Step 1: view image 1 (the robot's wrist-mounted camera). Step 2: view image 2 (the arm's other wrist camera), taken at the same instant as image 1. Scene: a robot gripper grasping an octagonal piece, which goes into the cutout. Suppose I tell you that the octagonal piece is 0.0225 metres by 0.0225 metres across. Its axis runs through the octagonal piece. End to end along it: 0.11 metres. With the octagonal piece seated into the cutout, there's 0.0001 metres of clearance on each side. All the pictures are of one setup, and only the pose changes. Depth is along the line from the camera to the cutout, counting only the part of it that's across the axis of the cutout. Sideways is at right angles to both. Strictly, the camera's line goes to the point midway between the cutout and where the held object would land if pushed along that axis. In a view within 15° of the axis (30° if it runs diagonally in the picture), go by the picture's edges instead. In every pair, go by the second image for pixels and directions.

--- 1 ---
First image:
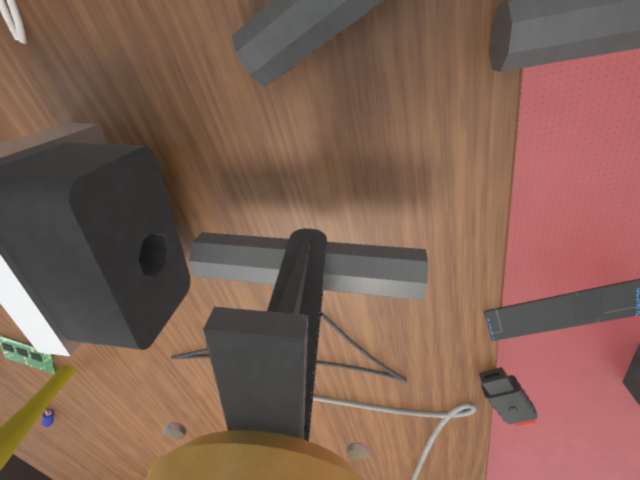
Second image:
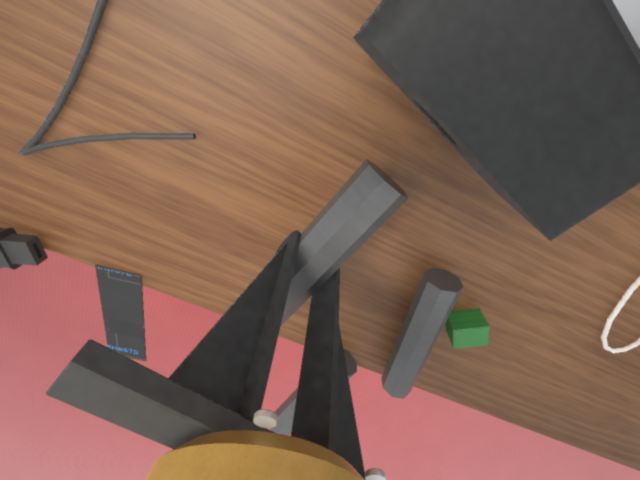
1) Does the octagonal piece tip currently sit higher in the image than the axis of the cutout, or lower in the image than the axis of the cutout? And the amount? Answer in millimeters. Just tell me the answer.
2.5 mm lower
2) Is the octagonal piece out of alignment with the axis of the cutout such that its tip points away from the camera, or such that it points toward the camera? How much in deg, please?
2° away
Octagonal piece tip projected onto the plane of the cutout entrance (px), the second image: [440, 128]

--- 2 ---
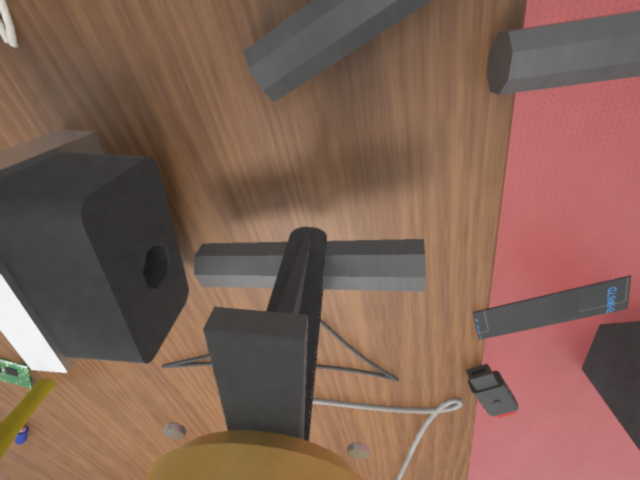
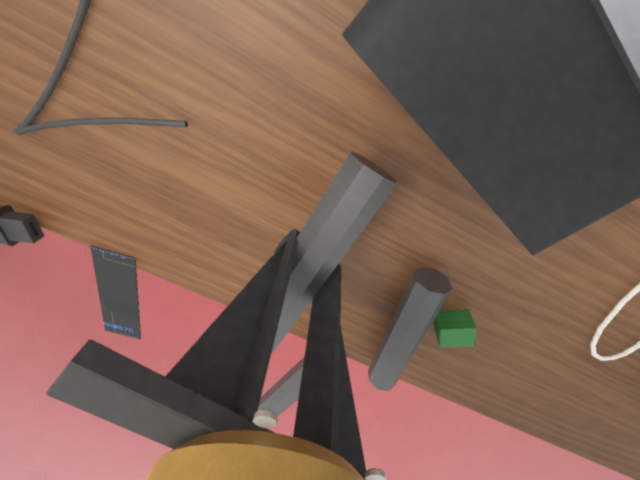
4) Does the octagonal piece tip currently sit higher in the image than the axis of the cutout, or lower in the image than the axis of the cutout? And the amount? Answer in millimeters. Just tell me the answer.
1.9 mm higher
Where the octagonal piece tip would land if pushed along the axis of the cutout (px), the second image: [422, 122]

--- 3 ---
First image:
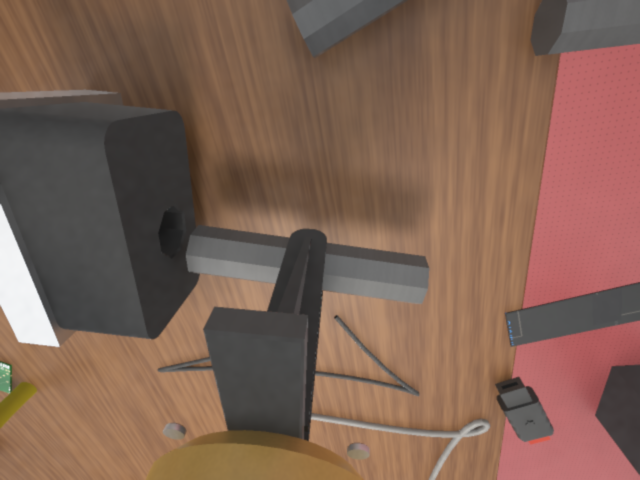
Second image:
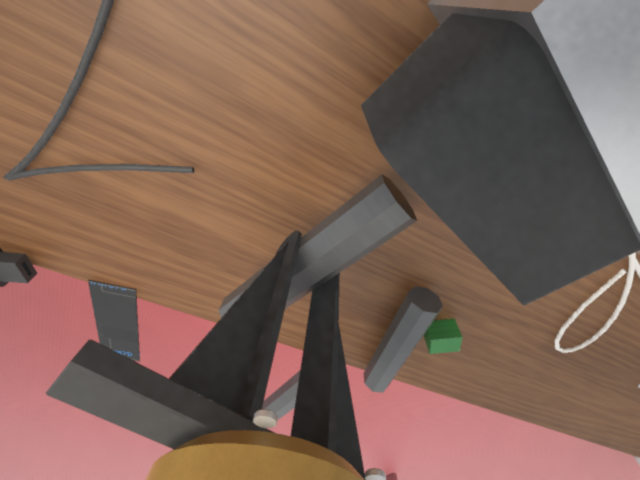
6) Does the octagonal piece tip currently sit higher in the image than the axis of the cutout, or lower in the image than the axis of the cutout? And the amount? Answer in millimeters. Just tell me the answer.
6.5 mm higher
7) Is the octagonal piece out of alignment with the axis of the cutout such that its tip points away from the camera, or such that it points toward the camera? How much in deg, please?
1° away
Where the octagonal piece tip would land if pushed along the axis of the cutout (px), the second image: [422, 180]
